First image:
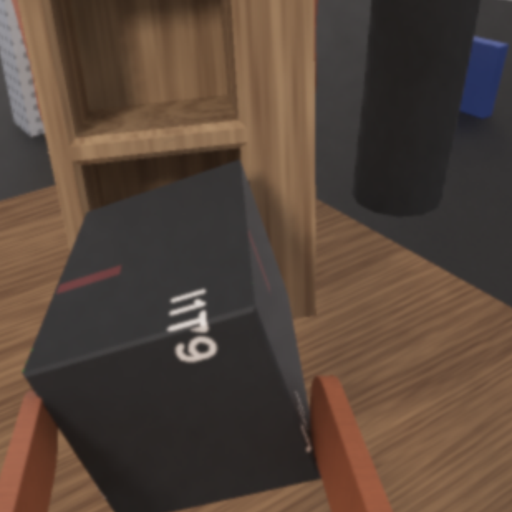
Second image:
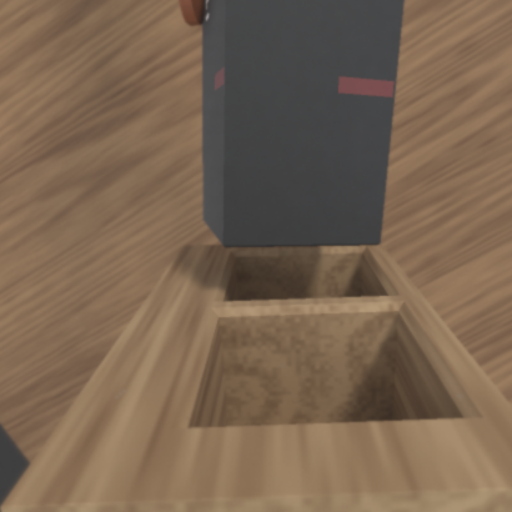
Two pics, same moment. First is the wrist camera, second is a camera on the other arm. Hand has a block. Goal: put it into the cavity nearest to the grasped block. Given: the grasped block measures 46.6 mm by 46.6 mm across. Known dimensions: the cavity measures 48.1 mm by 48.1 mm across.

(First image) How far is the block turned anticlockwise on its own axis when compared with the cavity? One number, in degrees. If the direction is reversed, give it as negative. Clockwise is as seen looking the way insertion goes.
15.0
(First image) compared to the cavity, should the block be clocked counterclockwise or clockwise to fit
clockwise
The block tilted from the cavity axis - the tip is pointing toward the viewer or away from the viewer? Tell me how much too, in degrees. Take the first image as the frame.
Toward, 4.1 degrees
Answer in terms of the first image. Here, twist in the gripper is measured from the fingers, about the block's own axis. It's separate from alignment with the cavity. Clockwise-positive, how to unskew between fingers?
+19.0°
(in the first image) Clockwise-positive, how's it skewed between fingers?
-19.0°
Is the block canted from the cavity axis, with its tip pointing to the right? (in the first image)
Yes
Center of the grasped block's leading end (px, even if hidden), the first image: (190, 253)
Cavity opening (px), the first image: (169, 232)
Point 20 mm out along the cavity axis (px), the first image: (170, 259)
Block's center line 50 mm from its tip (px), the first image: (184, 357)
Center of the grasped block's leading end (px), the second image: (282, 232)
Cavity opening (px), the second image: (302, 269)
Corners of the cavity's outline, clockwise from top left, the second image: (235, 252), (362, 247), (391, 293), (221, 299)
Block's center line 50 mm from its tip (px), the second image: (289, 66)
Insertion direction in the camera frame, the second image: [0.03, 0.94, 0.33]
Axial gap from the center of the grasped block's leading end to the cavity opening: 12 mm
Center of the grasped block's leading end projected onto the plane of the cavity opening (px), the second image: (284, 267)
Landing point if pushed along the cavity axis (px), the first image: (189, 238)
